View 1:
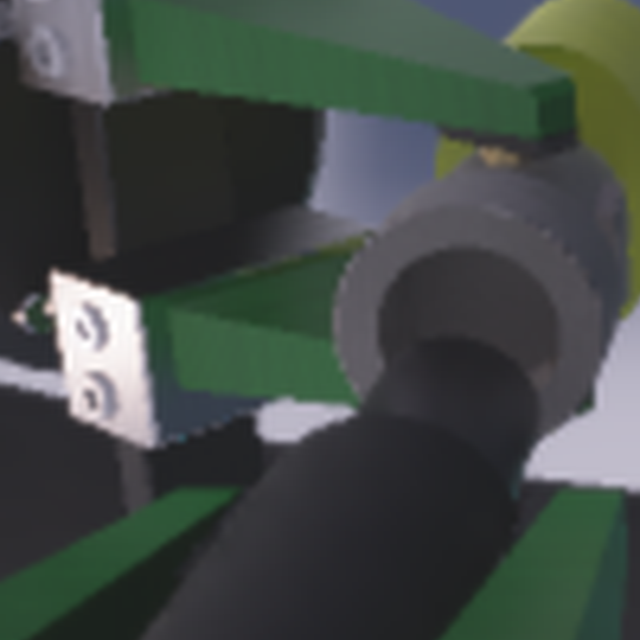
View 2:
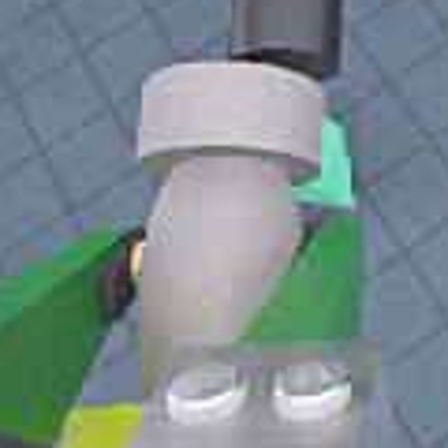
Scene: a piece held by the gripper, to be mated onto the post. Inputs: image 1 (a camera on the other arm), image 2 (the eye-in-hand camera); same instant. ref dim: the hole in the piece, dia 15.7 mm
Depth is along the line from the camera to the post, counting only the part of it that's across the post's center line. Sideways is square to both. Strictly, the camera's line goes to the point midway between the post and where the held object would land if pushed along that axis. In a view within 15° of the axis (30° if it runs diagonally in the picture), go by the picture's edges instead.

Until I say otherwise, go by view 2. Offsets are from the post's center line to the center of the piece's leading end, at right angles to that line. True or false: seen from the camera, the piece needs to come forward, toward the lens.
True
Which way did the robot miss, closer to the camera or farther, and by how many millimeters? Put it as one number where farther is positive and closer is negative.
+2.7 mm
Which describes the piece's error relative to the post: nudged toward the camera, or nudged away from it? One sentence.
It's nudged away from the camera.
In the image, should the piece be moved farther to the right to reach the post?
Yes
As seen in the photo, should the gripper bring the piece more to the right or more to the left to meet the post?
It should bring it more to the right.
